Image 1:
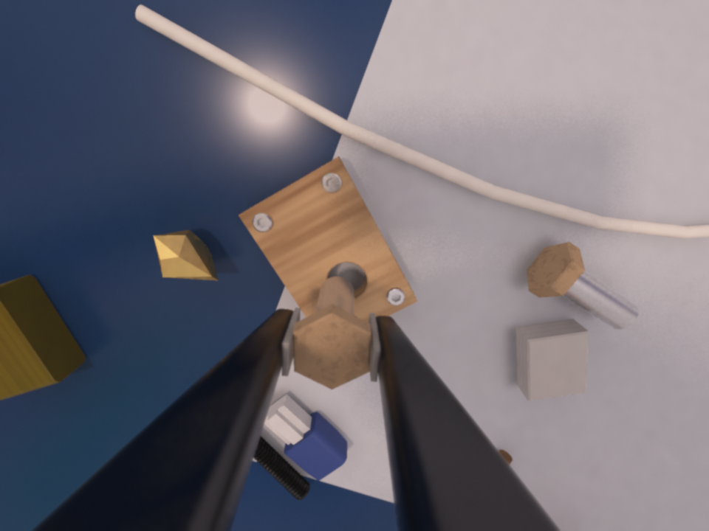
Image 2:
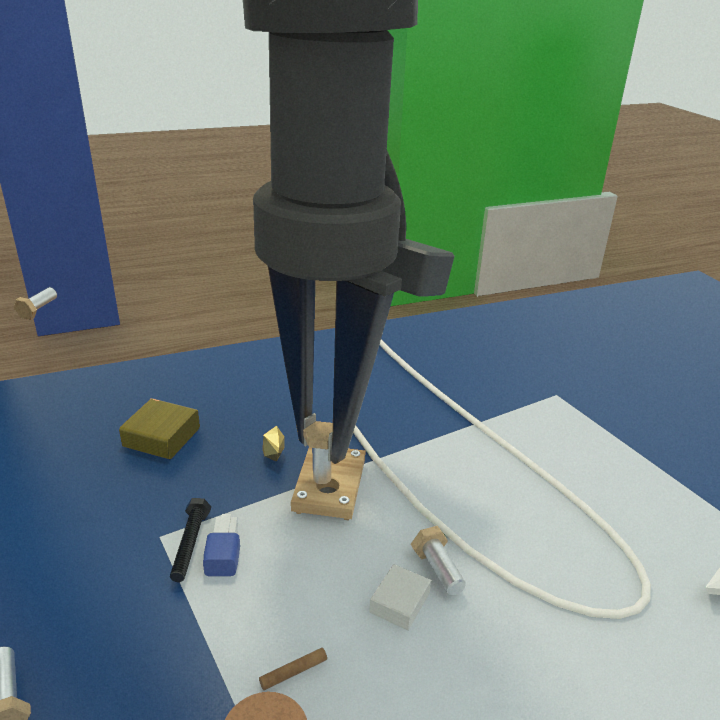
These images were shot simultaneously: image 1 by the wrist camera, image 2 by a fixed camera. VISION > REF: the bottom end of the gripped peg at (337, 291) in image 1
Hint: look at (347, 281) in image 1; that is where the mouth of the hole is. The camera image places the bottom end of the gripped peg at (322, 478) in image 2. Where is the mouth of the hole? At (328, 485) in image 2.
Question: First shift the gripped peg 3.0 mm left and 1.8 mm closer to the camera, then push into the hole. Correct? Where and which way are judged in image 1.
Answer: No. That move goes the wrong way. Shift the gripped peg 3.0 mm right and 1.8 mm closer to the camera. Then slide it straight in.
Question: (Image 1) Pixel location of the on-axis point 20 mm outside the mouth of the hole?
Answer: (346, 307)
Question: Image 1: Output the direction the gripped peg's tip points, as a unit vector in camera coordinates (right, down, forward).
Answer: [-0.01, -0.34, 0.94]
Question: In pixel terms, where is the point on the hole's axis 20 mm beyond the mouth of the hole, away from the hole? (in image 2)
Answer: (328, 458)
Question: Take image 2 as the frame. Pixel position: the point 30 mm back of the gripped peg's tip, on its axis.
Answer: (321, 439)
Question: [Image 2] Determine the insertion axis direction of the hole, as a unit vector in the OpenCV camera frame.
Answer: [-0.03, 0.85, 0.53]
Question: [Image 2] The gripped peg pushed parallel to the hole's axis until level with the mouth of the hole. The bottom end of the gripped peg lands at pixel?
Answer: (322, 484)
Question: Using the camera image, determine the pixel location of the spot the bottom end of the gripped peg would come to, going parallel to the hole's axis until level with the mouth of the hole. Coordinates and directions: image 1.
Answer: (337, 286)
